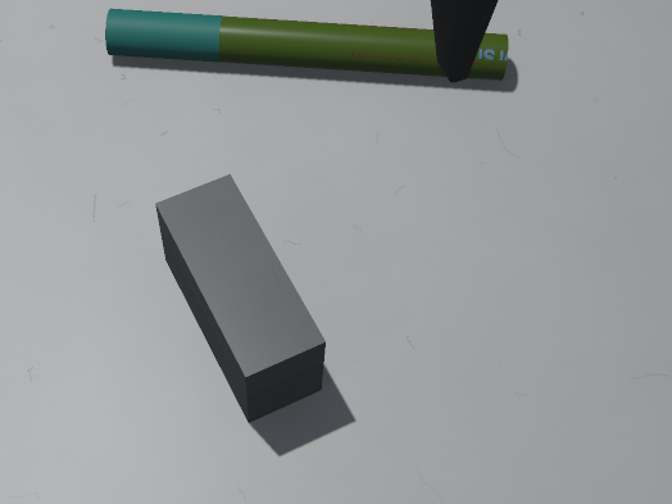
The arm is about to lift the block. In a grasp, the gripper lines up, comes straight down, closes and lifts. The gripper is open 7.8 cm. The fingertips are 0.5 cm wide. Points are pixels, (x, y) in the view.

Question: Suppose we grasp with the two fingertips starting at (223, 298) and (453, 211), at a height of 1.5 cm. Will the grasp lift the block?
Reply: No
